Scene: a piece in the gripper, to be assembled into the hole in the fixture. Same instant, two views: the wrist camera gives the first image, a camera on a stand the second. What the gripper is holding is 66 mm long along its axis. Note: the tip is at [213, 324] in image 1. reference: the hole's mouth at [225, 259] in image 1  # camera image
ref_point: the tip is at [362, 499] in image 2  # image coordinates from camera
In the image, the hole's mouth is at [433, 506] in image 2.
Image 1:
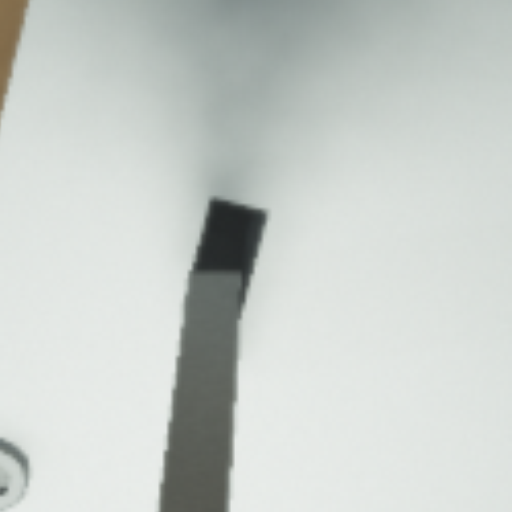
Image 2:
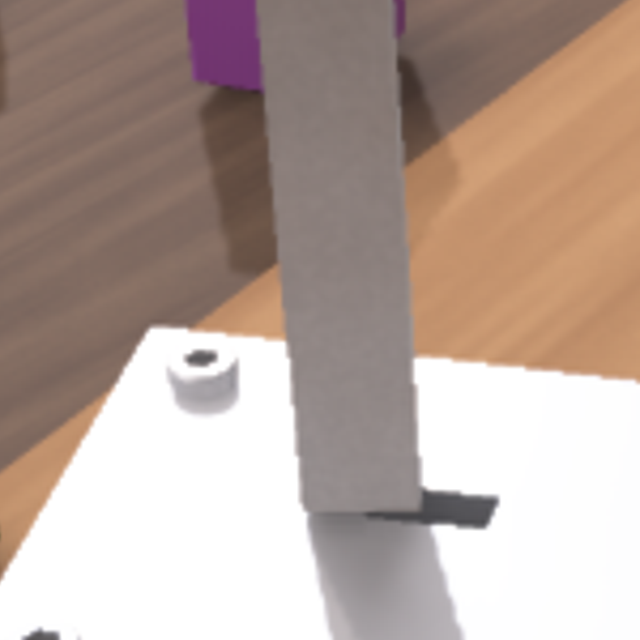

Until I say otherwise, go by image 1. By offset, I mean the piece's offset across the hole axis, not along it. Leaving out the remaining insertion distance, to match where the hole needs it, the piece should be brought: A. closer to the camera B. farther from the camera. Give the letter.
A
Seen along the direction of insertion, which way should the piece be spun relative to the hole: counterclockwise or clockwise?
It should be spun clockwise.
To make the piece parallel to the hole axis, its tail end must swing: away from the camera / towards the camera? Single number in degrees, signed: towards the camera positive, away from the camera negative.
0
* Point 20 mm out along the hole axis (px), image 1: [216, 364]
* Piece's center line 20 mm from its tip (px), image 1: [202, 436]
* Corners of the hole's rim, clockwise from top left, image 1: [210, 196], [269, 211], [239, 322], [181, 307]
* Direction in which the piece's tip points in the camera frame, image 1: [0.03, -0.22, 0.97]
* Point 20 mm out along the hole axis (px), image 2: [417, 241]
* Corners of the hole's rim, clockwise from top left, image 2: [380, 481], [503, 496], [487, 531], [363, 516]
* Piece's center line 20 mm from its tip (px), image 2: [342, 234]
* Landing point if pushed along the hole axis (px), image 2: [362, 501]
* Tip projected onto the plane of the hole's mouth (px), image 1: [213, 323]
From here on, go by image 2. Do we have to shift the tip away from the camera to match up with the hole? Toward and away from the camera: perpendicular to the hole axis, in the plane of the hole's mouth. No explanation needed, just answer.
No
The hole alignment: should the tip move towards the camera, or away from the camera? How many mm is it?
1 mm towards
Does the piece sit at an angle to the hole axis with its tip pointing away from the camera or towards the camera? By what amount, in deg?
0 degrees
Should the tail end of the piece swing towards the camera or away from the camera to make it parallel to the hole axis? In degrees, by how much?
0 degrees
